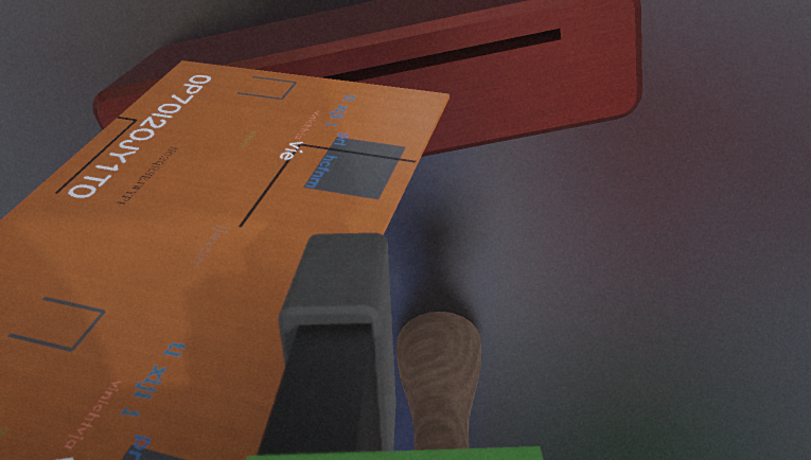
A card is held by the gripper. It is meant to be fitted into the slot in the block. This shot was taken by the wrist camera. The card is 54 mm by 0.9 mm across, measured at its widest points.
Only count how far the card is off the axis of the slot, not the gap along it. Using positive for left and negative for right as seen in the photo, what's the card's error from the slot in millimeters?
+21.6 mm
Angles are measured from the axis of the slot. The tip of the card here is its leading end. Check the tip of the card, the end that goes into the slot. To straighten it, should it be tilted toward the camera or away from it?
Away from it
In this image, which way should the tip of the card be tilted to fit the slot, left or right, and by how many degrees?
Left, 12 degrees
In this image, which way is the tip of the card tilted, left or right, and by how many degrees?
Right, 12 degrees
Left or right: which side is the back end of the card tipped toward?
Left
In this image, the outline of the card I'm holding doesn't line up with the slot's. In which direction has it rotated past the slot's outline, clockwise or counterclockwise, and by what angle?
Clockwise, 11°.
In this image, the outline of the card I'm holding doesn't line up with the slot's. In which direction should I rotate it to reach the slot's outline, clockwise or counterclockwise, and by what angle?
Counterclockwise, 11°.
